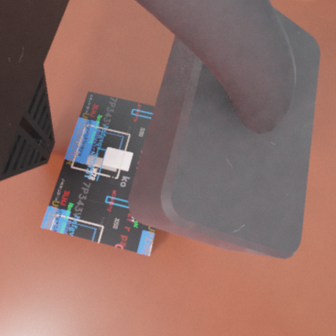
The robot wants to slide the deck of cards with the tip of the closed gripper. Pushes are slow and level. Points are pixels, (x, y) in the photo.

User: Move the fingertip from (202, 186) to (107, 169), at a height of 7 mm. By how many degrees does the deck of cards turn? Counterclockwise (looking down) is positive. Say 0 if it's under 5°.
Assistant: 0
